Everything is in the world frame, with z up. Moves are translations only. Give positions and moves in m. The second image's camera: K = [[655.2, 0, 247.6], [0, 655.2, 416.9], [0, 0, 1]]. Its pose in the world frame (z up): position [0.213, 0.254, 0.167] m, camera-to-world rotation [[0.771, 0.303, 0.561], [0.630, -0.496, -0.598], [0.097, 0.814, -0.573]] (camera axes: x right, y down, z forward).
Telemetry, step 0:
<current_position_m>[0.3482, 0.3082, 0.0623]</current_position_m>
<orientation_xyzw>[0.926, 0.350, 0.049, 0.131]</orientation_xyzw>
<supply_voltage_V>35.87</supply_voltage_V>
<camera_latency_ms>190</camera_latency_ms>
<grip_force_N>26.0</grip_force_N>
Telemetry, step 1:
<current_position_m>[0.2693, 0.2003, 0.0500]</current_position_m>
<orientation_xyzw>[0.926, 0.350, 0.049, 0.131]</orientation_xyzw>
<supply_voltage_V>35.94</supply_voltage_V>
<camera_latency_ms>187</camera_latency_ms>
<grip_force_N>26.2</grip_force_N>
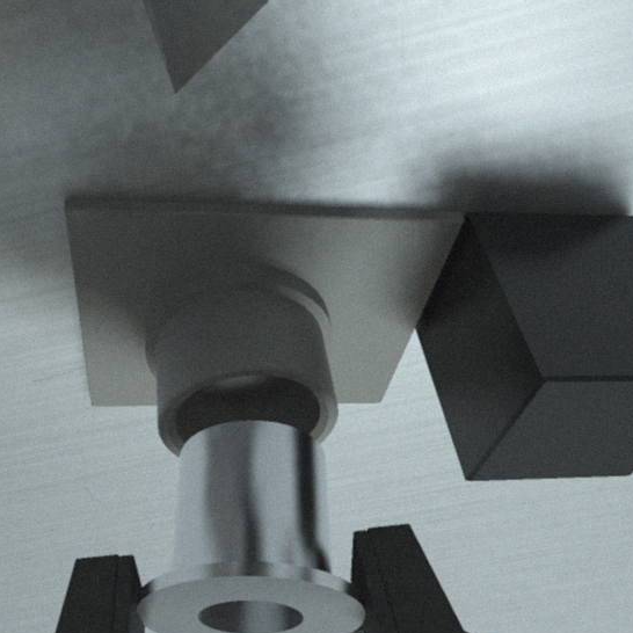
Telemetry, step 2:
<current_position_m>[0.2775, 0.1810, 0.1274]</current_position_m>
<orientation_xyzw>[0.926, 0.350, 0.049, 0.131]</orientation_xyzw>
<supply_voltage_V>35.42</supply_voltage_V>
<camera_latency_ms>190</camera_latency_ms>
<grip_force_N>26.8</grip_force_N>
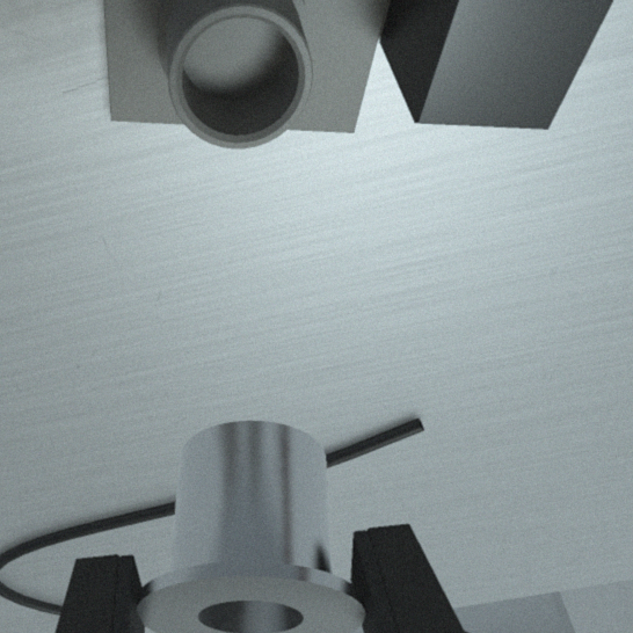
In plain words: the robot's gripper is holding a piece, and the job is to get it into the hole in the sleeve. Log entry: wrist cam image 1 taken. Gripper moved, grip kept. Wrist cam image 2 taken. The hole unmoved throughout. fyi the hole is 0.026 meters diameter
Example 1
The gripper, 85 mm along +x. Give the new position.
[0.3625, 0.1810, 0.1274]
